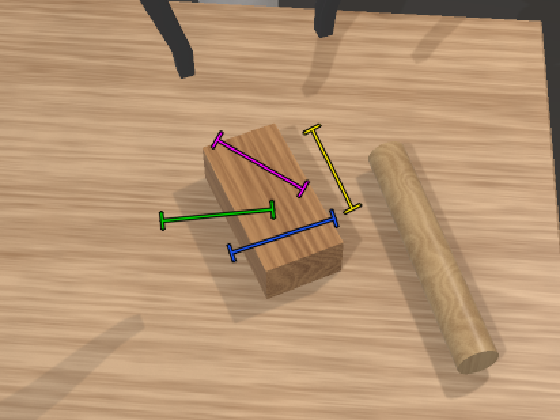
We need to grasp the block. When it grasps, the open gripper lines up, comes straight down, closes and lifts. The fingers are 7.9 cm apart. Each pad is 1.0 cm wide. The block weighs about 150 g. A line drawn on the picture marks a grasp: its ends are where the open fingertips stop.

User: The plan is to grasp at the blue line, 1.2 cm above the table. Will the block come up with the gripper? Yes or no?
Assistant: Yes
